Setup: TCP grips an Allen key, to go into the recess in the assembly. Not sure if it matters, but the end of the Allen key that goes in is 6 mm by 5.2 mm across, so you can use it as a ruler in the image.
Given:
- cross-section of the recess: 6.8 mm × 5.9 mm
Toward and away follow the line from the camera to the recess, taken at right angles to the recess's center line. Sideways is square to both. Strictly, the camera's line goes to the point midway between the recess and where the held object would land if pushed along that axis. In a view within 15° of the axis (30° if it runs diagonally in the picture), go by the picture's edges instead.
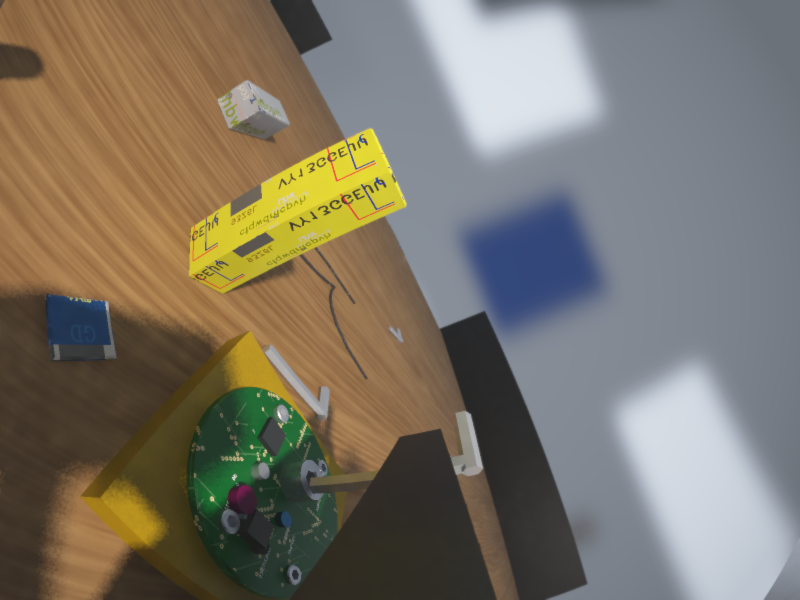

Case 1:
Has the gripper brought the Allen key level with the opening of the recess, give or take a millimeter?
yes
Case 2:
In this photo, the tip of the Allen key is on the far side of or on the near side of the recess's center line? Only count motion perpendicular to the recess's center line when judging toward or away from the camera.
near side
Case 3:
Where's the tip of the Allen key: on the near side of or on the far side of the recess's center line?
near side
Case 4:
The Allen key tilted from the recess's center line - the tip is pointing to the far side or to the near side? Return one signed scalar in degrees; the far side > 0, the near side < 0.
-5
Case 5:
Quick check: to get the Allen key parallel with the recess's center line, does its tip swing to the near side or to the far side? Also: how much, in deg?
far side, 5°
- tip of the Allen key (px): (312, 485)
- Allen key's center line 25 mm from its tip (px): (391, 477)
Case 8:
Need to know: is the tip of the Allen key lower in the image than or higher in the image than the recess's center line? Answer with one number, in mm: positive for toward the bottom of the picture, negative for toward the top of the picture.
+1.8
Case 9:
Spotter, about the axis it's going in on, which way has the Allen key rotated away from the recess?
Counterclockwise
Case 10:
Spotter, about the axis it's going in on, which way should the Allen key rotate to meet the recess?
Clockwise
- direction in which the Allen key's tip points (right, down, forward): [-0.96, 0.25, 0.15]
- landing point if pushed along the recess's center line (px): (311, 485)
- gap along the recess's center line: 0.5 mm
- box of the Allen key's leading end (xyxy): [308, 477, 316, 493]
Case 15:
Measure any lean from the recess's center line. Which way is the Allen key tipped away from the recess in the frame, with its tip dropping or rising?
rising
